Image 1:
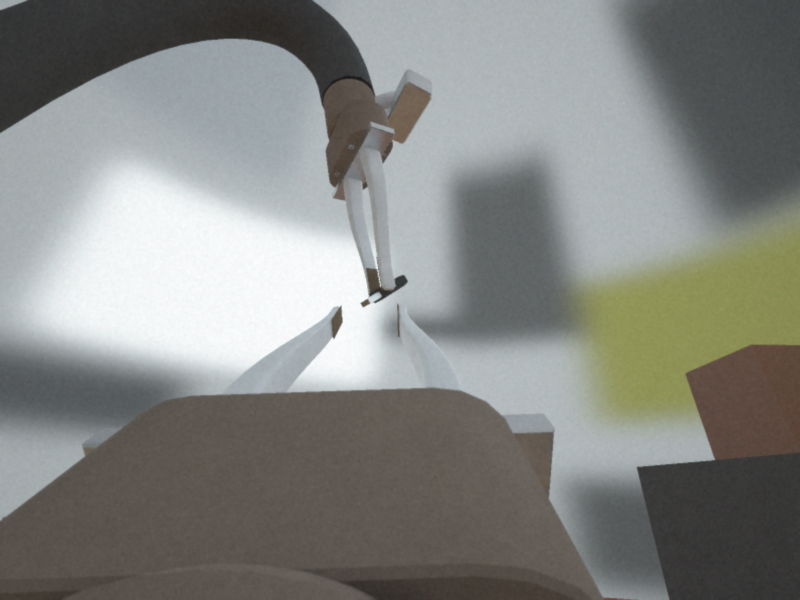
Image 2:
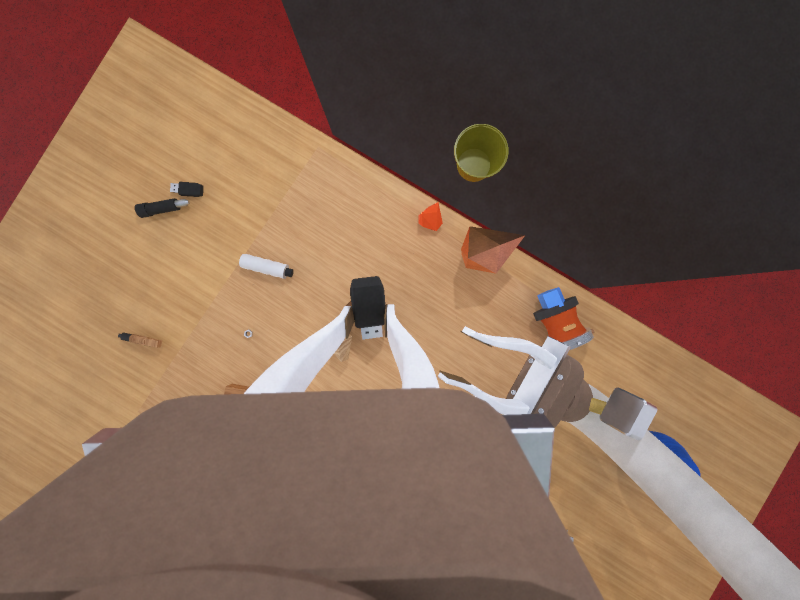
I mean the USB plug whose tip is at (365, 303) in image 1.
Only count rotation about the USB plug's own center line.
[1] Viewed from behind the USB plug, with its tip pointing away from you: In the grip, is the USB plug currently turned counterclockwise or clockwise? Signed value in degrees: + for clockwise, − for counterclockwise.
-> -7.7
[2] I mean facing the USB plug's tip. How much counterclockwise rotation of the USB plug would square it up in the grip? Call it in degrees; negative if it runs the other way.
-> +7.7
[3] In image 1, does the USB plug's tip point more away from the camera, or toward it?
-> Toward
